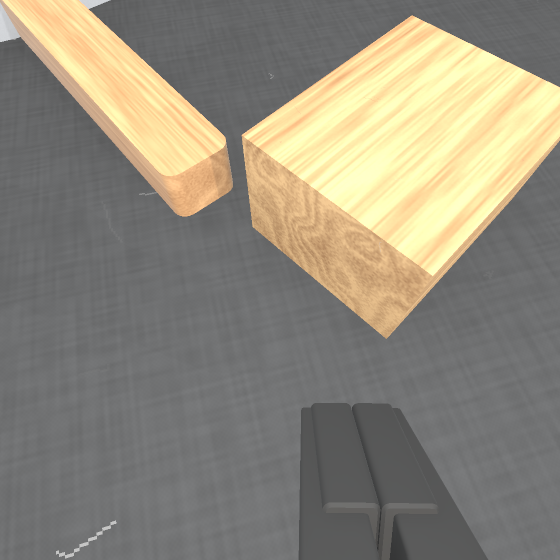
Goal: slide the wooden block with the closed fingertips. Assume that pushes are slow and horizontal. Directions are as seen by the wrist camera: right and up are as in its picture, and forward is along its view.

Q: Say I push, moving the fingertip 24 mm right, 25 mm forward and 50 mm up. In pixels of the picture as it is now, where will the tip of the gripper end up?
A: (414, 238)

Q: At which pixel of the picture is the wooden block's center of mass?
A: (399, 172)

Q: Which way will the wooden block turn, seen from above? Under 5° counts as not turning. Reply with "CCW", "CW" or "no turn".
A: CCW

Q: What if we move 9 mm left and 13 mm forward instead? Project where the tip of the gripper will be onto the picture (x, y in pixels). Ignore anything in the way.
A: (306, 419)

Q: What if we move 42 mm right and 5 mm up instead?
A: (531, 416)

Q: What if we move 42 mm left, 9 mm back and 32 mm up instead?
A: (157, 306)
